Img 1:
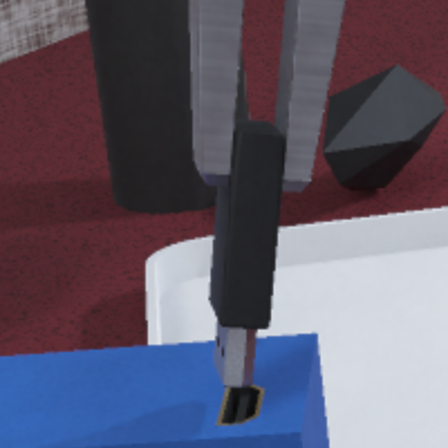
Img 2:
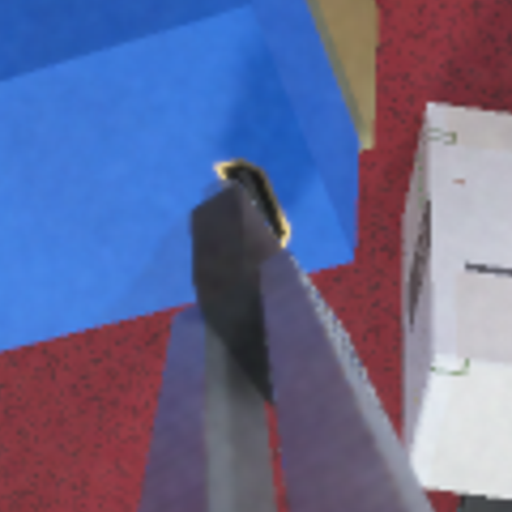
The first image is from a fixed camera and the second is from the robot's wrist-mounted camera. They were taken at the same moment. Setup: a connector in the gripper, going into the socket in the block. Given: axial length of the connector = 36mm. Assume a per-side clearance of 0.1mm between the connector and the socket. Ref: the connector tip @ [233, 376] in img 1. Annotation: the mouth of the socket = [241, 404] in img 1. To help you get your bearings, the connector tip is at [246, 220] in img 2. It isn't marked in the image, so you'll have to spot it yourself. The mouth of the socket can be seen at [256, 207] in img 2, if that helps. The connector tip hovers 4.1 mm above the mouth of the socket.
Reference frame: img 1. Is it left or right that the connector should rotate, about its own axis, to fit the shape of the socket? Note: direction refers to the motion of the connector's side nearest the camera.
Left

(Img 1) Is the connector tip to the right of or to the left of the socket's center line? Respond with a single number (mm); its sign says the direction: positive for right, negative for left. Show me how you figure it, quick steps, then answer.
Tip at [233, 376], socket at [241, 404]
Gap along the axis ≈ 4.1 mm
Pushed straight in, it lands at [236, 402]
Its miss has a component of 4.6 px left
Scale that way ≈ 6.73 px/mm
Offset = 4.6 / 6.73 = 0.7 mm
Answer: -0.7

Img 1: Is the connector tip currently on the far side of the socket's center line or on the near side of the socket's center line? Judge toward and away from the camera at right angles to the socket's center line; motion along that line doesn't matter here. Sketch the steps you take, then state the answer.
Img 1: tip at [233, 376], socket at [241, 404]
Img 2: tip at [246, 220], socket at [256, 207]
Let g be the gap along the axis, d the offset away from img 1's camera, and s the offset to the right in img 1
s ≈ -0.7 mm
In img 1 it looks 4.2 mm out along the axis: 0.93 g + 0.37 d = 4.2
In img 2 it looks 1.9 mm out along the axis: 0.56 g - 0.68 d - 0.48 s = 1.9
Solving: g = 4.1 mm, d = 1.1 mm
Answer: Far side

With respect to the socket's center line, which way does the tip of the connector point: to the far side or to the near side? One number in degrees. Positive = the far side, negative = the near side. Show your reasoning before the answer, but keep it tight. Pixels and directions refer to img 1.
If it were straight, the connector would be seen about 69° from end-on
It's seen about 76° from end-on
Its back end leans 76 - 69 = 7° to the far side, so its tip points to the near side
Answer: -7
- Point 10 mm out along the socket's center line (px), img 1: [233, 340]
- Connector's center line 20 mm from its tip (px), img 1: [244, 241]
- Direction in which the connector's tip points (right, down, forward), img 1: [-0.10, 0.93, 0.35]
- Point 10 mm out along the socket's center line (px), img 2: [250, 249]
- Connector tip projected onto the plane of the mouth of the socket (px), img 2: [248, 203]
